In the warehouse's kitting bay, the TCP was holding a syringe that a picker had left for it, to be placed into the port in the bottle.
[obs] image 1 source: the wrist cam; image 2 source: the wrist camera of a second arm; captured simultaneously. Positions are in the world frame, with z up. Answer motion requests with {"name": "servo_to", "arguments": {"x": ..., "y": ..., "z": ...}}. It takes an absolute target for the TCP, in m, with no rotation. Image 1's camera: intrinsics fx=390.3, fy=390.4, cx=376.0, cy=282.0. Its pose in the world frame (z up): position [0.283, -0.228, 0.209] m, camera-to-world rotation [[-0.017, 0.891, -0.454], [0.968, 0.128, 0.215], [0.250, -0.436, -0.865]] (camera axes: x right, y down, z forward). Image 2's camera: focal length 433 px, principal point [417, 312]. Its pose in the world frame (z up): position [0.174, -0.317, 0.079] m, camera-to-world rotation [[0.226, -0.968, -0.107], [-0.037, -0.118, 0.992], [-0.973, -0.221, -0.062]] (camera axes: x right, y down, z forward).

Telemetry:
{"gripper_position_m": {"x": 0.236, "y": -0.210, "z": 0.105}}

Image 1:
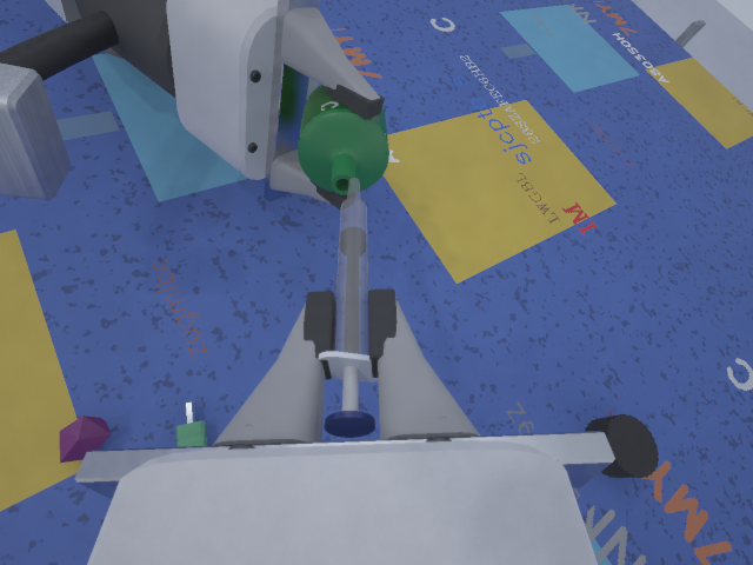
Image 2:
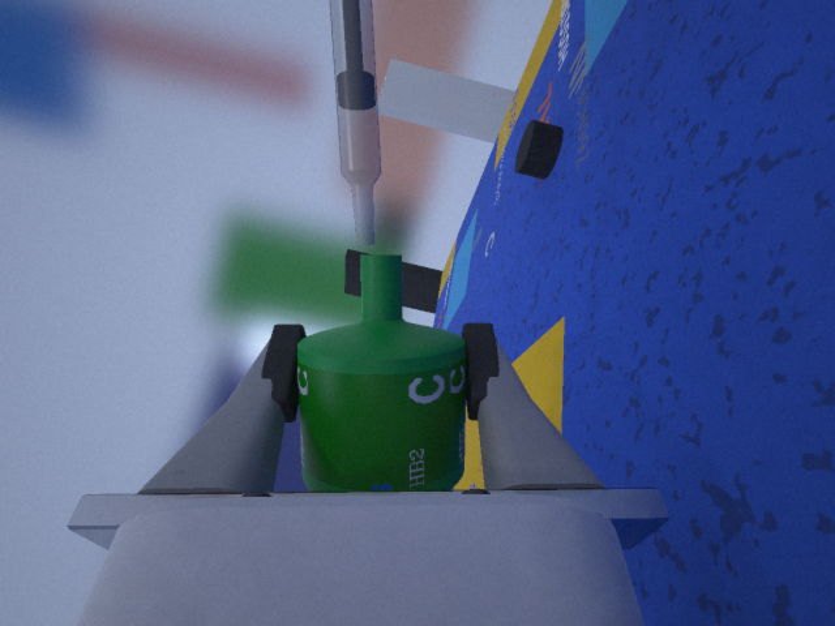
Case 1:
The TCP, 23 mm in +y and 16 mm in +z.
{"name": "servo_to", "arguments": {"x": 0.236, "y": -0.187, "z": 0.121}}
